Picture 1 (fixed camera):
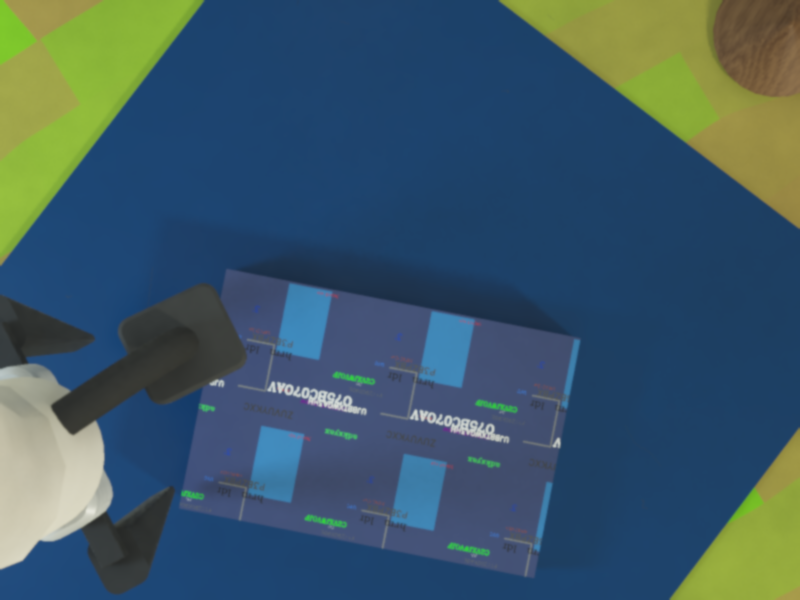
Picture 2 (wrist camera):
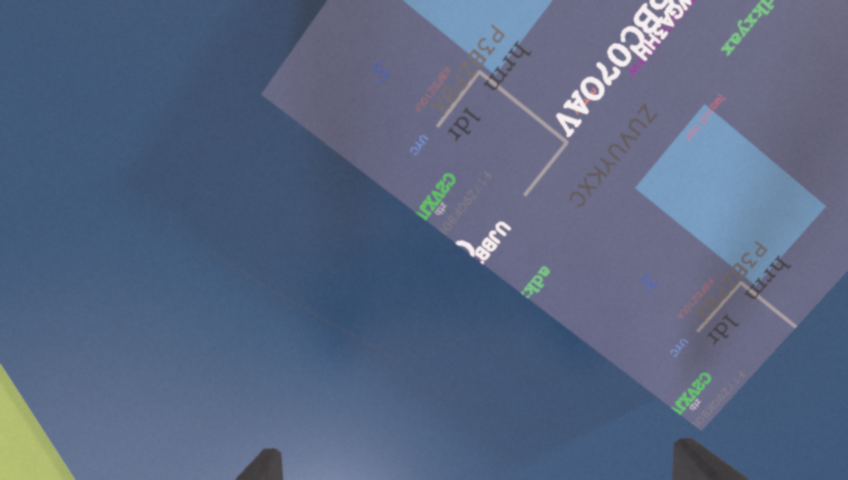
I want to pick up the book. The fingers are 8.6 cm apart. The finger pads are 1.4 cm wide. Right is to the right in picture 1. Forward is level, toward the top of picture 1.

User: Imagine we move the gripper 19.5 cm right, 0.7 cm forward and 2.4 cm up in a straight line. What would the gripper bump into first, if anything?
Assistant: Nothing
